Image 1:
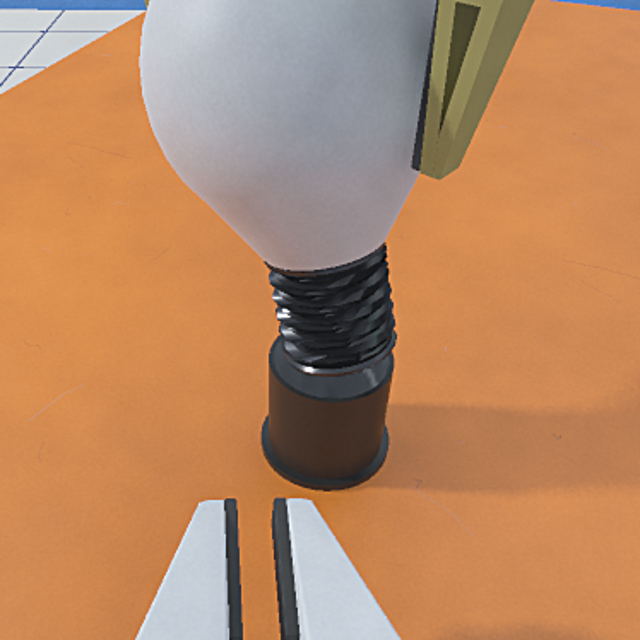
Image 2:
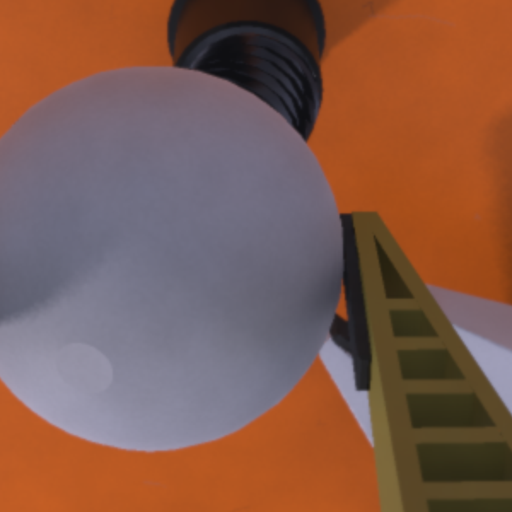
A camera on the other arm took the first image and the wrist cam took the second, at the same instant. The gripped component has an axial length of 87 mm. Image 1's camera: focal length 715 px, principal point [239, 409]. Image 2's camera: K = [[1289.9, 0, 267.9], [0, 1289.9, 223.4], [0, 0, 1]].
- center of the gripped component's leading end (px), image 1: [340, 348]
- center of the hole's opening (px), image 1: [331, 357]
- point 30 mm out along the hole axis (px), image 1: [340, 247]
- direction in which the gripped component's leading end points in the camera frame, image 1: [0.21, 0.80, 0.56]
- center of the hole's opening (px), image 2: [246, 91]
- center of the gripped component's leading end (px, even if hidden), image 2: [255, 94]
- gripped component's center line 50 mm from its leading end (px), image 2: [172, 227]
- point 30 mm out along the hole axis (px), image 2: [247, 168]
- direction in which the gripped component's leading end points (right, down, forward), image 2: [0.25, -0.49, 0.83]
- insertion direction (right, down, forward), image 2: [-0.02, -0.52, 0.86]
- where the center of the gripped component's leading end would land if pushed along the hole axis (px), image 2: [255, 87]
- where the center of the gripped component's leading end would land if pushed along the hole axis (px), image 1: [339, 358]
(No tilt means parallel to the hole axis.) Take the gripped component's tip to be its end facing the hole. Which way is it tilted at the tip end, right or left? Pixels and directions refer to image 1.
right
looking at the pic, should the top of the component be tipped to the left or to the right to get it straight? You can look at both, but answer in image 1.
right
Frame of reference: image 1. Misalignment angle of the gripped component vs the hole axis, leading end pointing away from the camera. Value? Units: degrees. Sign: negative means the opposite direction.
-10
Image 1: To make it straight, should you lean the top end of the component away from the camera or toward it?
toward
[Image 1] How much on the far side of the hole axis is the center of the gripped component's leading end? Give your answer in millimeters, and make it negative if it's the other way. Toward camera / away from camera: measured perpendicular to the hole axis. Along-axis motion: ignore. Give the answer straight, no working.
0
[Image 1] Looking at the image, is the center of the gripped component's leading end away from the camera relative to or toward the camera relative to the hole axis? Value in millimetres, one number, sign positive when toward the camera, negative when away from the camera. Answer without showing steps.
0
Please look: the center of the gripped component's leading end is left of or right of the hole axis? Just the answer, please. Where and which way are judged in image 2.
right
